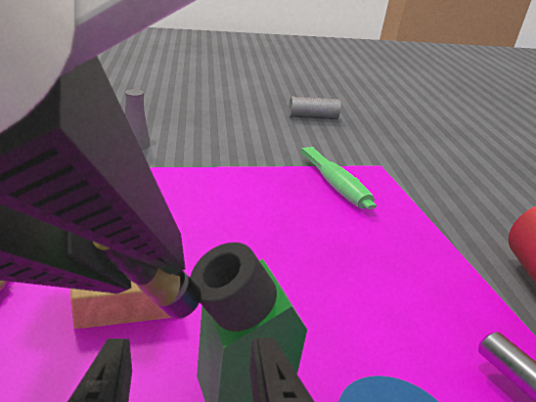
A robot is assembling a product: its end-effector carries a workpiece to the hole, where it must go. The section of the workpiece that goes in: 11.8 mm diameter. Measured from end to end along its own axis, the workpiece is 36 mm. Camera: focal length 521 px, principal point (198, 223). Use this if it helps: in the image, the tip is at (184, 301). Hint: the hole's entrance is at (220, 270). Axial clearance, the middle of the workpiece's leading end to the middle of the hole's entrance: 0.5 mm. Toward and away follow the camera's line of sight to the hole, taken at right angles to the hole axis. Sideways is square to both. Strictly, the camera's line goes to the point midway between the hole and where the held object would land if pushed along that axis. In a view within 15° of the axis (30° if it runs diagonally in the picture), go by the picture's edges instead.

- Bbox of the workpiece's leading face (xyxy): [167, 284, 201, 318]
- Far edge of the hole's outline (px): (211, 260)
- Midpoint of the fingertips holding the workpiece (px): (148, 264)
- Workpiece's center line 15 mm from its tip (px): (155, 272)
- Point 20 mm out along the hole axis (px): (186, 225)
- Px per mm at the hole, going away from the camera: 2.3
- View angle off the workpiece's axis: 47°
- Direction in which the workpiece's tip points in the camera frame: [0.51, 0.61, 0.61]
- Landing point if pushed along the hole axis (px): (185, 302)
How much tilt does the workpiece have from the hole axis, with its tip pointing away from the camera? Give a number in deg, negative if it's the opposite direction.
2
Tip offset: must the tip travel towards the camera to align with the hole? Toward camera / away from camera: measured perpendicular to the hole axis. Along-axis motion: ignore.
No
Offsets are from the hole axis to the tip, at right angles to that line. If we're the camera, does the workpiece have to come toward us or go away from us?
away from us
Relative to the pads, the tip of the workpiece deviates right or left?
Right
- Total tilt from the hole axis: 3°
